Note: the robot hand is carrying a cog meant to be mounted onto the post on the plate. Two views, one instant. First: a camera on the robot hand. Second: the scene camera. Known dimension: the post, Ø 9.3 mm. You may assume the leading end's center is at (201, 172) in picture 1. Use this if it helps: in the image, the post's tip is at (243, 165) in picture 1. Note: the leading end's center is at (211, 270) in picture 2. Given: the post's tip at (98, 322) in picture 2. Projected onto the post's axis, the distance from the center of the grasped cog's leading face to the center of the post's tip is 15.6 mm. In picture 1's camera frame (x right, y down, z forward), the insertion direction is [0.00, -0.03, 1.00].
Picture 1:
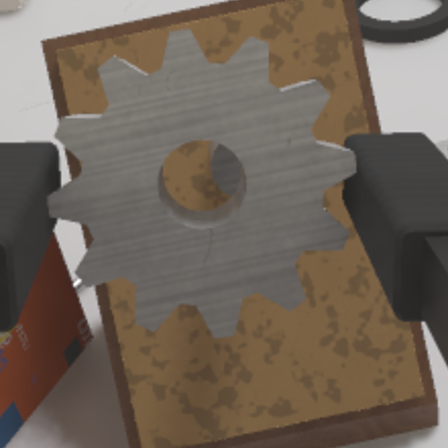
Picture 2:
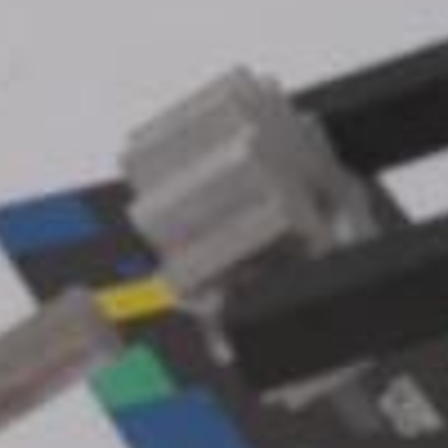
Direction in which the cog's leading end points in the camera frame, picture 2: [-0.76, 0.51, 0.39]

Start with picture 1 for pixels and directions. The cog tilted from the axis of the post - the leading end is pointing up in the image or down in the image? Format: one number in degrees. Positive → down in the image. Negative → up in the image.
0

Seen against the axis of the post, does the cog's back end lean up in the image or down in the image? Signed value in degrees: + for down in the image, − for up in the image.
0
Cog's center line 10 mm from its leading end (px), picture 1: (202, 180)
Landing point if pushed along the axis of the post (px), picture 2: (91, 342)
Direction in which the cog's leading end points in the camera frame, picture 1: [0.00, -0.03, 1.00]
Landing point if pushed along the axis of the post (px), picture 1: (201, 162)
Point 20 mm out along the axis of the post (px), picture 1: (251, 179)

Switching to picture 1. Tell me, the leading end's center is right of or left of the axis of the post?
Left
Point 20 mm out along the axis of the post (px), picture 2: (250, 230)
